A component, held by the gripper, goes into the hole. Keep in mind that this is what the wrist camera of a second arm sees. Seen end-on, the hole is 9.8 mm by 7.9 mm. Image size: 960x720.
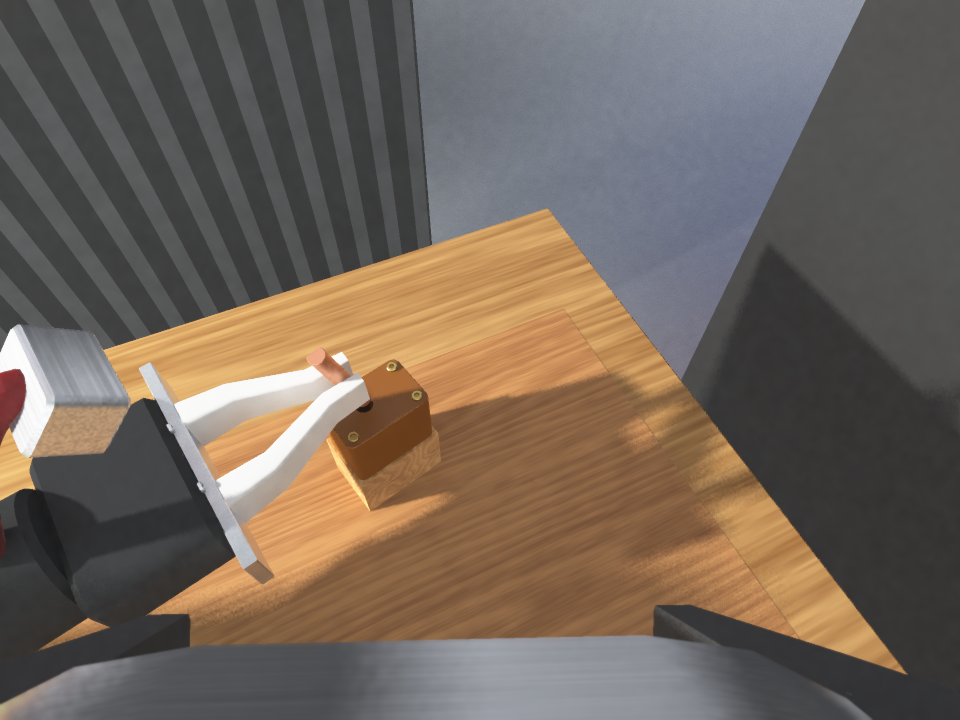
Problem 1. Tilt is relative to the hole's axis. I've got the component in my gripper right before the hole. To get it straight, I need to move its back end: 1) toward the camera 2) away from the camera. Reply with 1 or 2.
2
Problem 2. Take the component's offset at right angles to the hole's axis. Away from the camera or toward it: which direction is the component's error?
Toward the camera.
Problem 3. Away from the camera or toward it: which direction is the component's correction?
Away from the camera.
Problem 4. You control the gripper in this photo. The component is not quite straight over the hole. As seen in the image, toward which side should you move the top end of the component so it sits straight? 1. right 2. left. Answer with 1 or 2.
1
